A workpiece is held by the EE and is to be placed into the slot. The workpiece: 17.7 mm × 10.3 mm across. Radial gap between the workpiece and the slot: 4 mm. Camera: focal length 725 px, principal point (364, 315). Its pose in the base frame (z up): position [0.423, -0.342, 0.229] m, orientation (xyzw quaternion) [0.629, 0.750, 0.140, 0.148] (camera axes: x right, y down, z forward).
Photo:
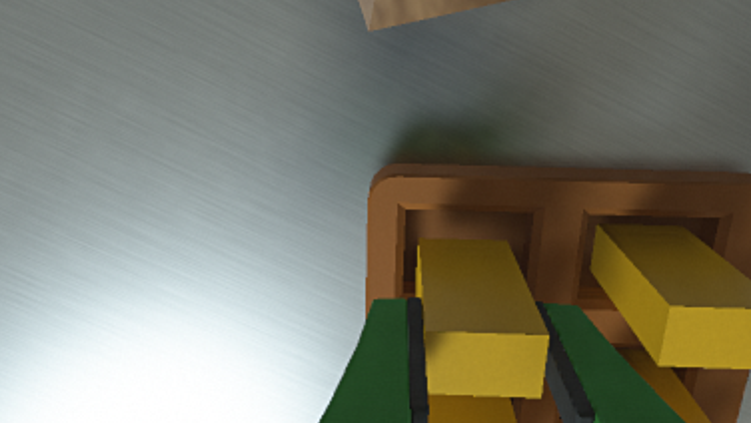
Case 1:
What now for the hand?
It's lined up and straight, so guide it straight in.
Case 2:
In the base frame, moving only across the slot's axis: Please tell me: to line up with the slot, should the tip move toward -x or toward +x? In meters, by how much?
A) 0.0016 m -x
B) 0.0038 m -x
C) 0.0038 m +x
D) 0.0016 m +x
A
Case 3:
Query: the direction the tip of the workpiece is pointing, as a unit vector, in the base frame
[0.00, 0.00, -1.00]
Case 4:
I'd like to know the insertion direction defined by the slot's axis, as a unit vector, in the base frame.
[0.00, 0.00, -1.00]
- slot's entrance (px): (467, 256)
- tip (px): (460, 263)
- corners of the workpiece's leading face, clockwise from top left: (418, 237), (506, 240), (502, 288), (416, 285)
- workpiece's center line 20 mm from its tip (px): (469, 300)
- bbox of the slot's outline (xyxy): [402, 211, 535, 300]
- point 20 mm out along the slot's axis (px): (476, 292)
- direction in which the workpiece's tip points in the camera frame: [0.05, -0.40, 0.92]
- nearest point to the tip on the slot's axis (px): (467, 257)
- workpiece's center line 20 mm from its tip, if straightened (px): (469, 300)
